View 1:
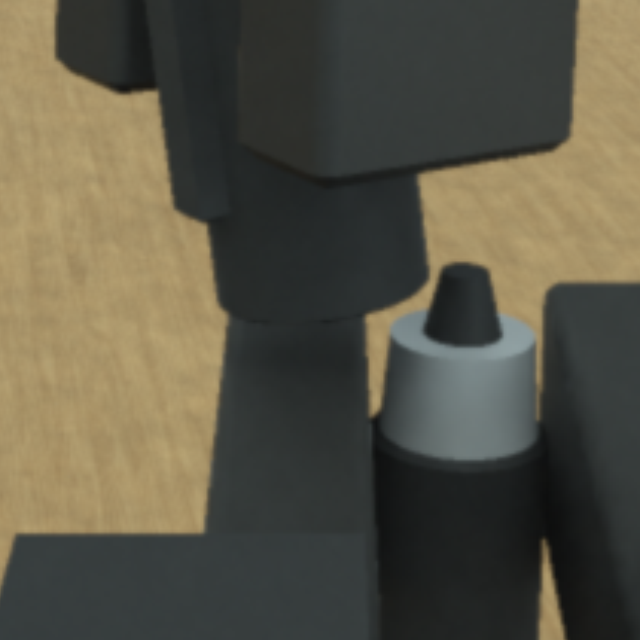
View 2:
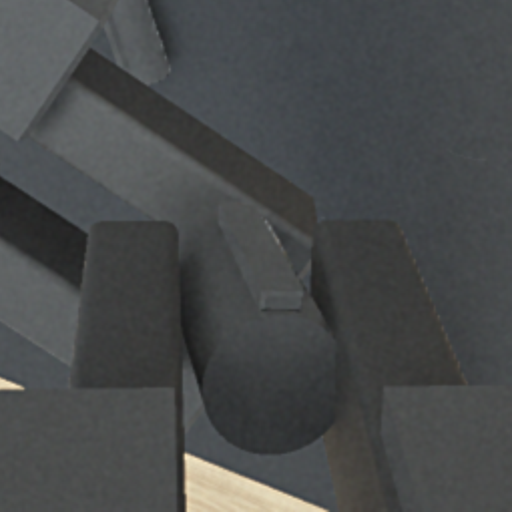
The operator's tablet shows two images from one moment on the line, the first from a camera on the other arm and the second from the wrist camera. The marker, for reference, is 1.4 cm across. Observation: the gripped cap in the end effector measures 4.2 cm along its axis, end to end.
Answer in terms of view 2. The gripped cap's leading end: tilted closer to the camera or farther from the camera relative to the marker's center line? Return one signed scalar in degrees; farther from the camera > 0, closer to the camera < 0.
5
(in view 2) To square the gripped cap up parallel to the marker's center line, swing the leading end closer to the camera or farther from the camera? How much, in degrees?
5° closer
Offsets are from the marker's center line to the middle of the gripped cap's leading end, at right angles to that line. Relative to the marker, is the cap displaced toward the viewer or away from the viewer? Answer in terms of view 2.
Toward the viewer
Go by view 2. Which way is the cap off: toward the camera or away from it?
Toward the camera, 15.6 mm.
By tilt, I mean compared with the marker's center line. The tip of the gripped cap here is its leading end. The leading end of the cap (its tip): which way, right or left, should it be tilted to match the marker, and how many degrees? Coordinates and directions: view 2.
Right, 7°
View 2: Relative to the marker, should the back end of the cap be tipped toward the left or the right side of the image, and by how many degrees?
Toward the left side, 7 degrees
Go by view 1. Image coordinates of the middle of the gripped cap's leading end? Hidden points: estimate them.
(323, 289)
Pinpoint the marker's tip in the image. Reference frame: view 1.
(465, 270)
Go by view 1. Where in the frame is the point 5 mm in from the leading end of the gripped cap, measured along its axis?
(316, 229)
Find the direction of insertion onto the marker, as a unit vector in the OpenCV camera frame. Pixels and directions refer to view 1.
[-0.03, 0.98, 0.17]
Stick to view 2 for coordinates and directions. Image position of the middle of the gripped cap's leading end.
(220, 255)
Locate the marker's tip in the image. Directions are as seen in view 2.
(226, 343)
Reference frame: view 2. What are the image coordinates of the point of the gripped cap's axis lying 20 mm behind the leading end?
(243, 310)
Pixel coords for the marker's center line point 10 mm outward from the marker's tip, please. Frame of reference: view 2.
(230, 380)
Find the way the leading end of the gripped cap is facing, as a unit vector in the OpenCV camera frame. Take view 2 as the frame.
[-0.13, -0.16, 0.98]
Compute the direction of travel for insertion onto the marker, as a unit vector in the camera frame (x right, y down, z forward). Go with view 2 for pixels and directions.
[-0.02, -0.27, 0.96]
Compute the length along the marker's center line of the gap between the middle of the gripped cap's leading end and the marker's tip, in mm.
1.4
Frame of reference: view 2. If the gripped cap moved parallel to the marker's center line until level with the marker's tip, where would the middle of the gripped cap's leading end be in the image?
(219, 251)
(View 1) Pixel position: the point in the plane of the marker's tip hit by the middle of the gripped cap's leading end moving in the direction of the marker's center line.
(323, 305)
